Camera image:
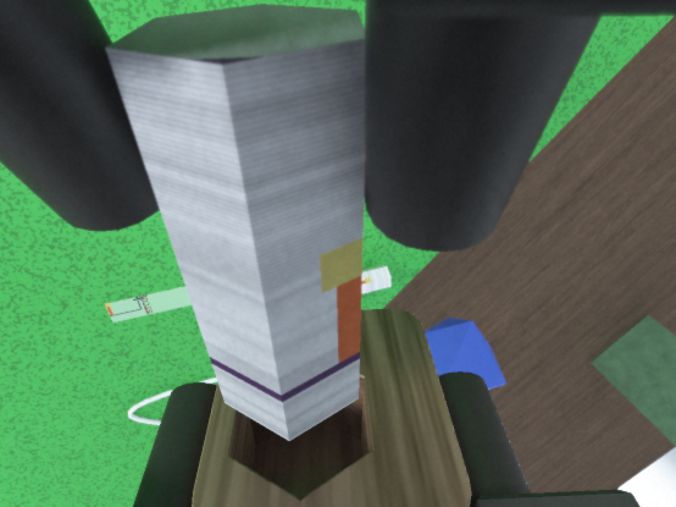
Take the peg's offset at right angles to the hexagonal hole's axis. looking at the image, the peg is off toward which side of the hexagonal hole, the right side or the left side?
the left side

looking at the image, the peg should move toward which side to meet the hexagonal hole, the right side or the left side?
the right side

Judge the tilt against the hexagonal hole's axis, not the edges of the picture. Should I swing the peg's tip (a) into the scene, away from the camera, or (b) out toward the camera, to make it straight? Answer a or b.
b
